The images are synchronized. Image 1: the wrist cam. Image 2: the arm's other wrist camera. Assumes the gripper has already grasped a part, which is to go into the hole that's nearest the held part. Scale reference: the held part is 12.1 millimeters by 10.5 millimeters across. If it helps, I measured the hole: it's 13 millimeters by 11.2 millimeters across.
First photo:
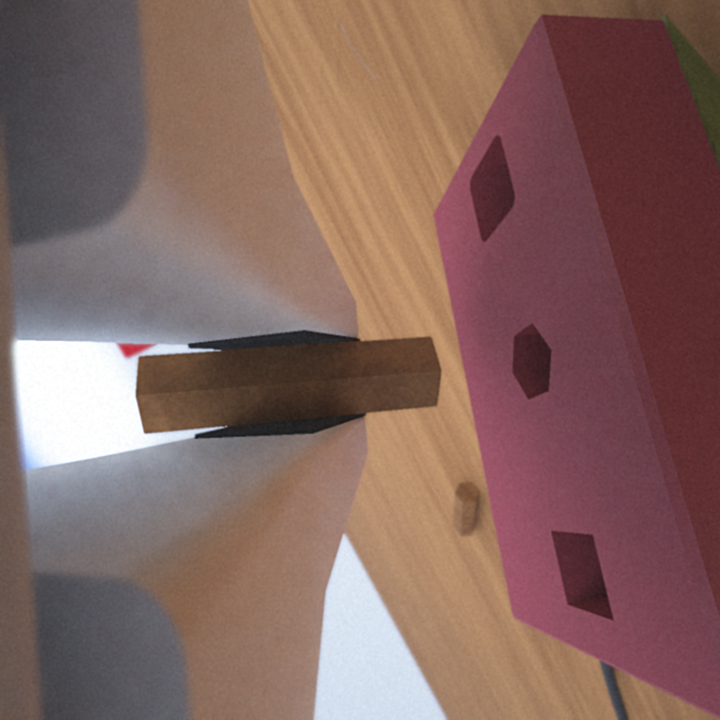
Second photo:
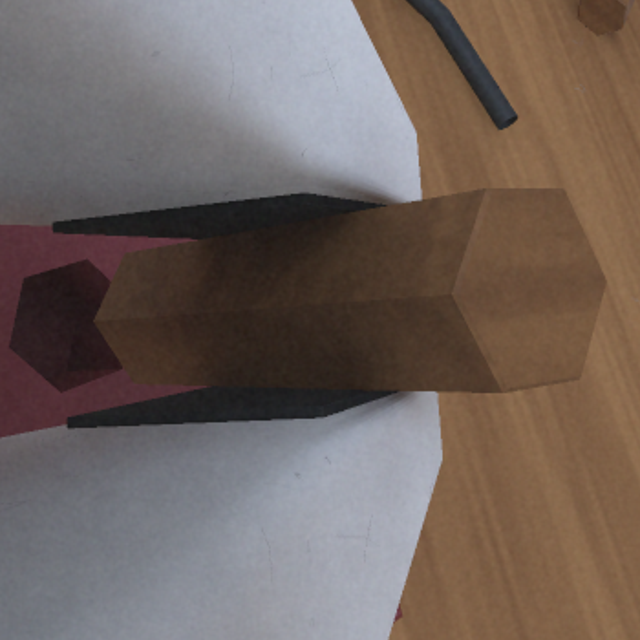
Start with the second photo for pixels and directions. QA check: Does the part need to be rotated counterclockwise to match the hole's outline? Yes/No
Yes
